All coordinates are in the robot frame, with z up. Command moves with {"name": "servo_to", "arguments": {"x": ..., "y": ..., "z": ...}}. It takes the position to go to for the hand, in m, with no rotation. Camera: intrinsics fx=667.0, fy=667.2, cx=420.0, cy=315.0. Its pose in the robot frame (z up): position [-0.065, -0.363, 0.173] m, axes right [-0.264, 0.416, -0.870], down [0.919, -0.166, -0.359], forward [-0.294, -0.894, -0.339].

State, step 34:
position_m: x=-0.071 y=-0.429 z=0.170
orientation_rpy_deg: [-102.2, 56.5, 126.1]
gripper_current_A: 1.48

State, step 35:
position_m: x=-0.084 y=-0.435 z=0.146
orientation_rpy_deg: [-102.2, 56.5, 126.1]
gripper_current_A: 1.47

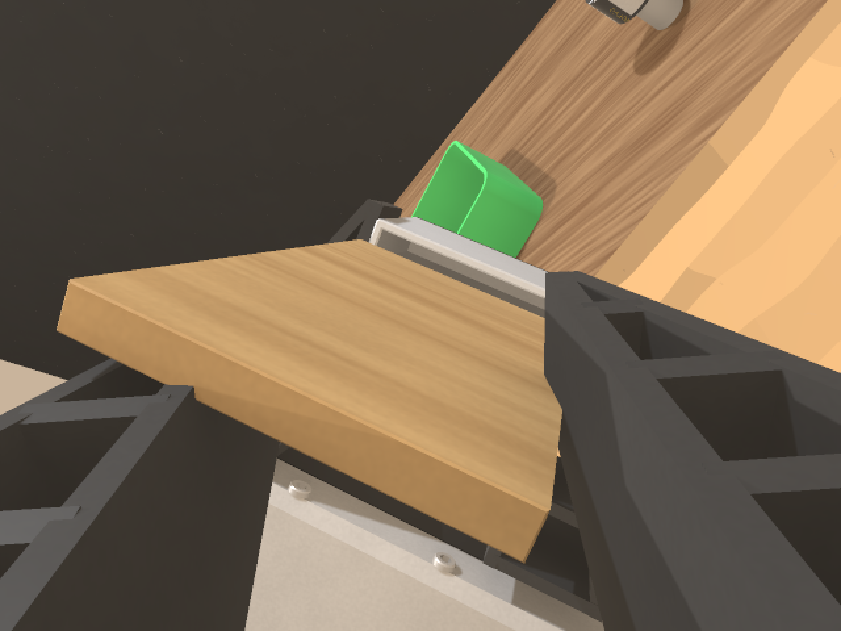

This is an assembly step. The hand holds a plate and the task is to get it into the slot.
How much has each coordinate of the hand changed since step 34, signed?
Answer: x=-0.013 y=-0.006 z=-0.024
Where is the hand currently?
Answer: x=-0.084 y=-0.435 z=0.146
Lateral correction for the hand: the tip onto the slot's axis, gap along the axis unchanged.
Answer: {"name": "servo_to", "arguments": {"x": -0.084, "y": -0.435, "z": 0.146}}
